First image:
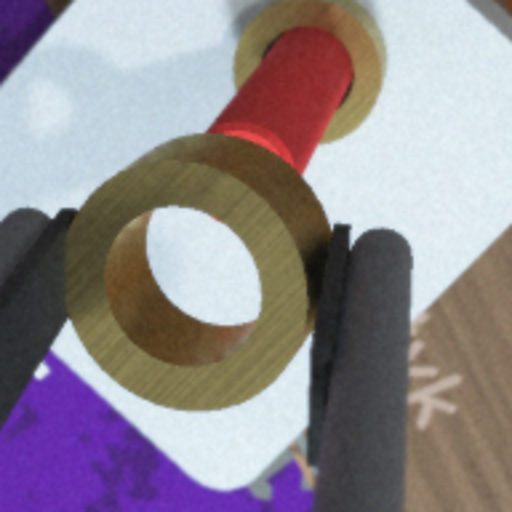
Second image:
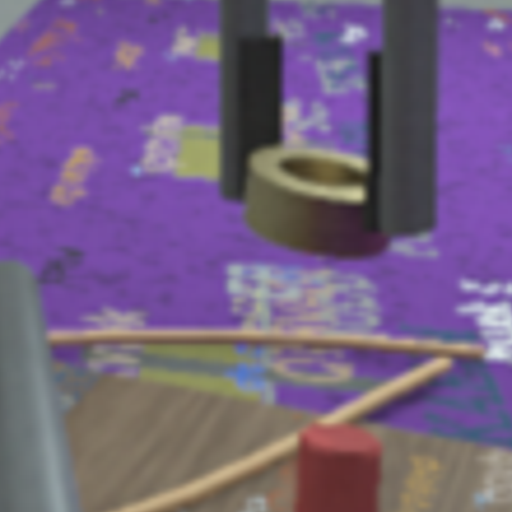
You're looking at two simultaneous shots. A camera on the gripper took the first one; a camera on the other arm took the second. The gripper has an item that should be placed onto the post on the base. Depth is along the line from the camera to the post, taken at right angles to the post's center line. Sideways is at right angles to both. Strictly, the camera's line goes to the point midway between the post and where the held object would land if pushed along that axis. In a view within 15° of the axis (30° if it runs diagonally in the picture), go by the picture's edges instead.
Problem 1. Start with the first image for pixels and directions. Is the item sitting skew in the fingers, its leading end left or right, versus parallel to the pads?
Right

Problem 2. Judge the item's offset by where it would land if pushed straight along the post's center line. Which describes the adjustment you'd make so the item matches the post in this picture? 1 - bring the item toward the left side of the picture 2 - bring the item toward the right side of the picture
1

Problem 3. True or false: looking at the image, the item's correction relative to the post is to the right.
False

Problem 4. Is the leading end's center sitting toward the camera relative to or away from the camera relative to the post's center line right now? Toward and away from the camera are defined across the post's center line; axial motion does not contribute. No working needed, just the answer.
Toward

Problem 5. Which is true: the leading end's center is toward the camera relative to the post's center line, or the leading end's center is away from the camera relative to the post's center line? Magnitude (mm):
Toward, 5 mm

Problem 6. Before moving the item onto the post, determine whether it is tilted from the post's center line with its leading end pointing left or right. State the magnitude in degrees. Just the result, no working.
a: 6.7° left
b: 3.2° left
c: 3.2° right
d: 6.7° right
d
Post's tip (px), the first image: [239, 177]
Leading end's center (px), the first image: [218, 250]
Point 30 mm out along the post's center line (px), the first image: [182, 267]
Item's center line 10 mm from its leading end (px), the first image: [182, 286]
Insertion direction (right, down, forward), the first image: [0.14, -0.17, 0.98]
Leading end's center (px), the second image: [315, 231]
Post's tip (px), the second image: [340, 436]
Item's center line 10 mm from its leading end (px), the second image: [324, 173]
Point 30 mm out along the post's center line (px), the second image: [351, 260]
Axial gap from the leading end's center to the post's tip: 34 mm
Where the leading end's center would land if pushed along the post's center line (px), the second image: [303, 431]
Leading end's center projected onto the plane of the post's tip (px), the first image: [278, 150]

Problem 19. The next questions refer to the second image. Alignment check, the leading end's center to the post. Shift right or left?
Right

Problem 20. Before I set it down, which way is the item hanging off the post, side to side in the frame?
Left

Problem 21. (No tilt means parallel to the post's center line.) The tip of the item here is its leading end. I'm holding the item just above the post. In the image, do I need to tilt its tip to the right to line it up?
Yes

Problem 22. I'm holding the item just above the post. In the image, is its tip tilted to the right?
No
